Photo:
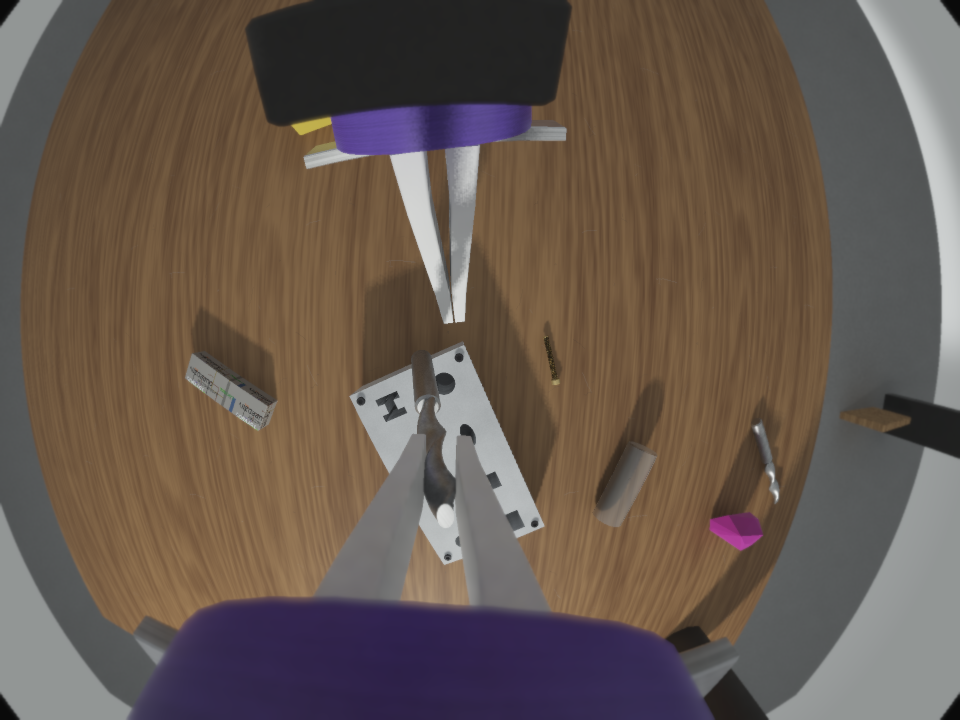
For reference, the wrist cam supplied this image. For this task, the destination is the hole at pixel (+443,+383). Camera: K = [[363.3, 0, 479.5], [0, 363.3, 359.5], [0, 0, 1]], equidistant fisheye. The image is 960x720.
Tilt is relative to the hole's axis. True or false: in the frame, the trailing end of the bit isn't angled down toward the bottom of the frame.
False
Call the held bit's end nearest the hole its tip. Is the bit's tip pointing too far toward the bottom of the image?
No
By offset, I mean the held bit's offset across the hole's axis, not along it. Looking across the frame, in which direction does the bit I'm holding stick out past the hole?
To the left.
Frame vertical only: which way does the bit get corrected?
Toward the bottom
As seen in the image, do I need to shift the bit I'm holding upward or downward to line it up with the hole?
downward
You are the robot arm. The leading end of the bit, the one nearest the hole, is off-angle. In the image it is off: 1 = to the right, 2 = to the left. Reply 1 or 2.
2
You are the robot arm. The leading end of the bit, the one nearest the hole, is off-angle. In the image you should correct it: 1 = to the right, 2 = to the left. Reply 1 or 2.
1
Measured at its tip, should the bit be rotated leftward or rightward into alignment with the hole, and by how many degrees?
Rightward, 7.8°
